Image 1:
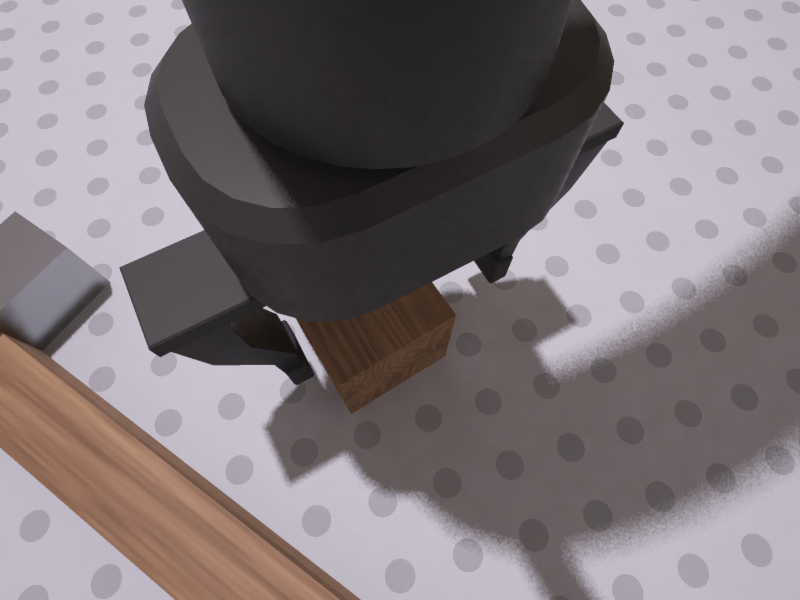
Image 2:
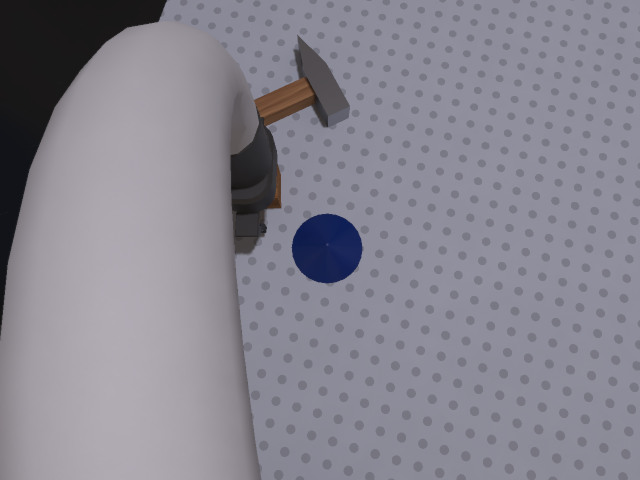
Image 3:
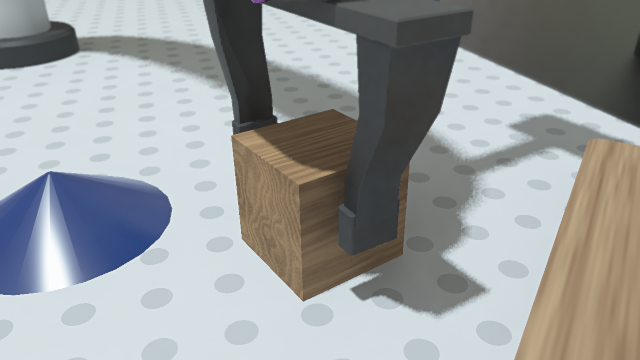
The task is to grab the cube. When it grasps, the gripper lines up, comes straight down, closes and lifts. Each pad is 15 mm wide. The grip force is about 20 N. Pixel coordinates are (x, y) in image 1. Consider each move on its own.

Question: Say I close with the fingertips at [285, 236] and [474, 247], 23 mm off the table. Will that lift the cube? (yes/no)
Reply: no

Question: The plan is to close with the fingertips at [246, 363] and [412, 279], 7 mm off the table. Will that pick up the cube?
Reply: Yes

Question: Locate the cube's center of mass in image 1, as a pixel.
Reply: [367, 320]

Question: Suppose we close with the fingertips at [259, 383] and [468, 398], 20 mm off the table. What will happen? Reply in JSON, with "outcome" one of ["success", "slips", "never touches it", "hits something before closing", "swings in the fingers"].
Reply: {"outcome": "slips"}

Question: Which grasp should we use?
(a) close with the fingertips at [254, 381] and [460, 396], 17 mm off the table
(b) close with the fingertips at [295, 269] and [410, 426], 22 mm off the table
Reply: (b)

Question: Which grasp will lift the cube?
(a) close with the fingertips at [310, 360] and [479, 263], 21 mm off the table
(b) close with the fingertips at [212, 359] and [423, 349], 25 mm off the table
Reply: (a)

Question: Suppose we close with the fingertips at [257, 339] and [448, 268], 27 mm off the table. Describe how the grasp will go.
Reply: It's held firmly, and lifts cleanly.

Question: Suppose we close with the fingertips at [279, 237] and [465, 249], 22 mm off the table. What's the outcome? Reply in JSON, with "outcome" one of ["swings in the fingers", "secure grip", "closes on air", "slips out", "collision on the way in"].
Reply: {"outcome": "slips out"}
